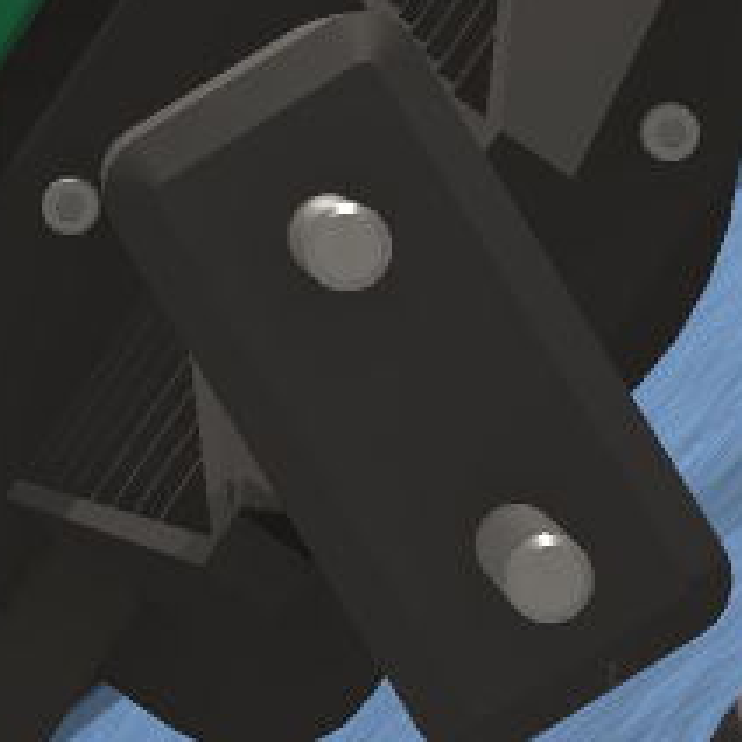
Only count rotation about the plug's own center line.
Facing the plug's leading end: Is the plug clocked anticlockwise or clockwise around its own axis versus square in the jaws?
clockwise
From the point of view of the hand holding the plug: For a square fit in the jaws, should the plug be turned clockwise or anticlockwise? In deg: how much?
25° clockwise
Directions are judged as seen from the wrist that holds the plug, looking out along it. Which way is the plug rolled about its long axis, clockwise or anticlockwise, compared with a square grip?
anticlockwise
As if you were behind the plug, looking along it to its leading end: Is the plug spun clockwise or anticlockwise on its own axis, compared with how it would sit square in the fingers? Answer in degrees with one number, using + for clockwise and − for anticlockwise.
-25
